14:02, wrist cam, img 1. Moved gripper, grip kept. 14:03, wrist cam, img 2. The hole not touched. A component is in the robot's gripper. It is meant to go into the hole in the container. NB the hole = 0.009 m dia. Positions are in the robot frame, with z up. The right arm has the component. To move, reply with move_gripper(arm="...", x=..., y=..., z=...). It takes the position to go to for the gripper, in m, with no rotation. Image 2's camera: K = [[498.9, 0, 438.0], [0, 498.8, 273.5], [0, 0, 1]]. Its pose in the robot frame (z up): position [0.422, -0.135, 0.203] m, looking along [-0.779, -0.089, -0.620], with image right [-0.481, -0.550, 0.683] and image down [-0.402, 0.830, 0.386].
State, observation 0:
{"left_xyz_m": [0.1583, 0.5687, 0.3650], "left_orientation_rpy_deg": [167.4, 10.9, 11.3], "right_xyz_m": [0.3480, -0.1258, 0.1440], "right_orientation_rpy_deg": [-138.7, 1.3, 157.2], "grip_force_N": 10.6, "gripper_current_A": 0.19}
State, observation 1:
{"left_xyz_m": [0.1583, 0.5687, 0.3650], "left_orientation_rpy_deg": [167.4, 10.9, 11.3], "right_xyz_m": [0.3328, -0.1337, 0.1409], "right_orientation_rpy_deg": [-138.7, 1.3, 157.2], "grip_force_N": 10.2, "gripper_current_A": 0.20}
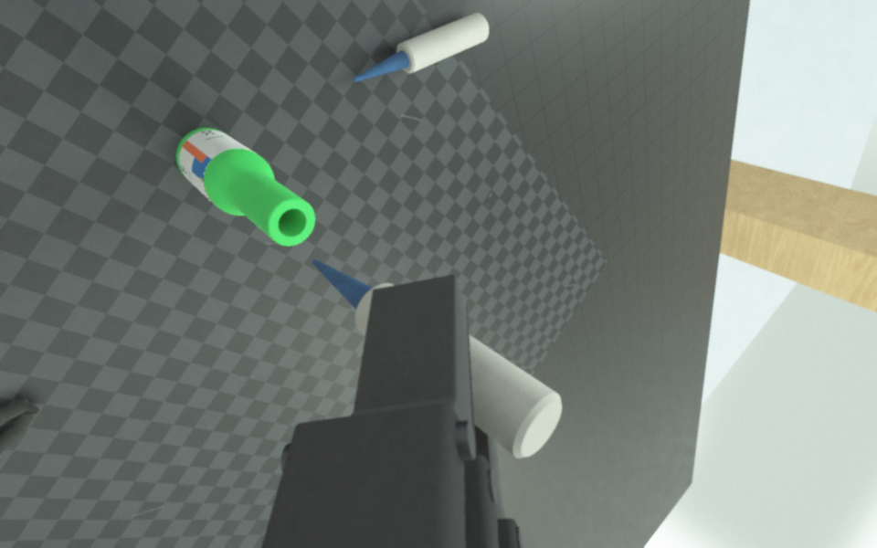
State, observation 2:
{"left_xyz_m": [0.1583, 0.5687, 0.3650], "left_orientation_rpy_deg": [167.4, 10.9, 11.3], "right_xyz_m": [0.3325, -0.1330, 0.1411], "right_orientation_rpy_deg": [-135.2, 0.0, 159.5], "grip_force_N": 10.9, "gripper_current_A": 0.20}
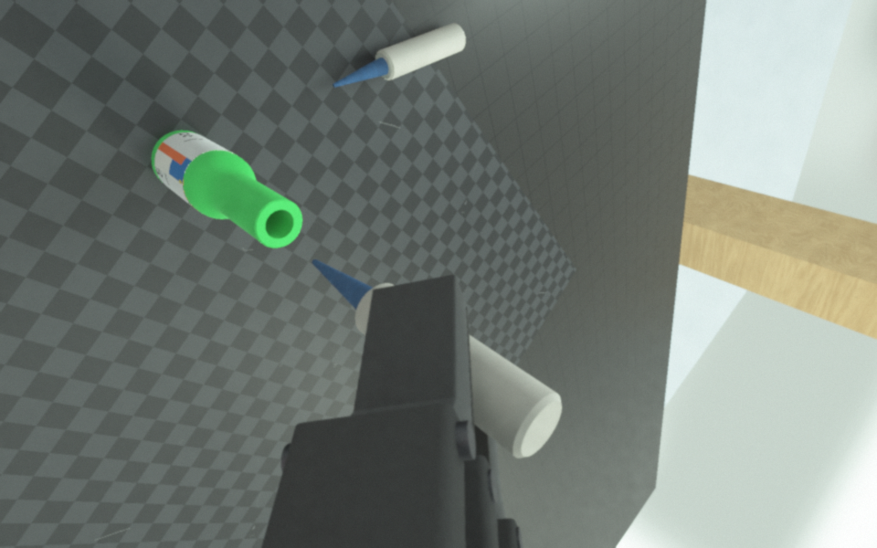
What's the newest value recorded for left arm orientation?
[167.4, 10.9, 11.3]
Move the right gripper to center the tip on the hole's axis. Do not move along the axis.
move_gripper(arm="right", x=0.3349, y=-0.1362, z=0.1411)
